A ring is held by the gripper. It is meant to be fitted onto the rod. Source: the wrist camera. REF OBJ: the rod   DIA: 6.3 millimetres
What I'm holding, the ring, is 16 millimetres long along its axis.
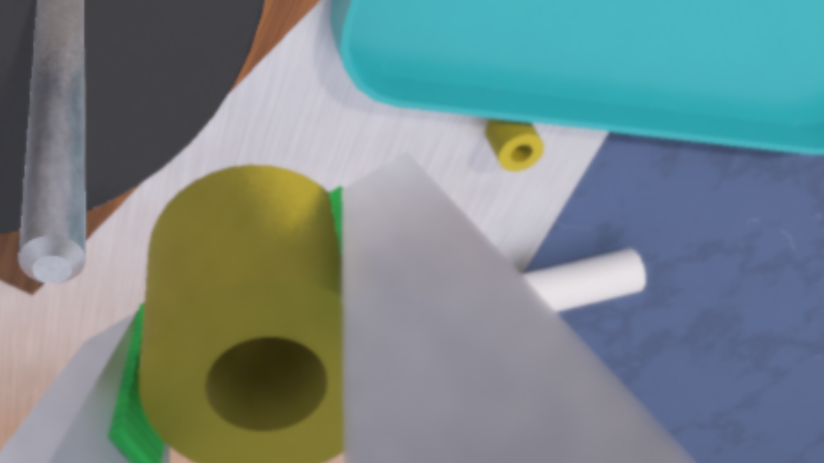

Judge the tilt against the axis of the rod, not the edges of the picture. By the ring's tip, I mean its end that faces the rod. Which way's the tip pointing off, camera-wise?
Away from the camera.
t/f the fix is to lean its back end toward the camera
false
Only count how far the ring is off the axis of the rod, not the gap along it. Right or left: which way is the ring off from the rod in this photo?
It's off to the right.
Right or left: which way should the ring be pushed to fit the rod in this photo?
It should be pushed to the left.
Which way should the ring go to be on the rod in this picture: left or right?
left
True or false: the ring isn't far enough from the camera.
True
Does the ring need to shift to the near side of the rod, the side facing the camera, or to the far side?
far
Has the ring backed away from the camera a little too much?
No
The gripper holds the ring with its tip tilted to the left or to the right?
The tip is tilted to the right.
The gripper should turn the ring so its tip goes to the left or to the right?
So the tip goes to the left.
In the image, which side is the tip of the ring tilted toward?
Right
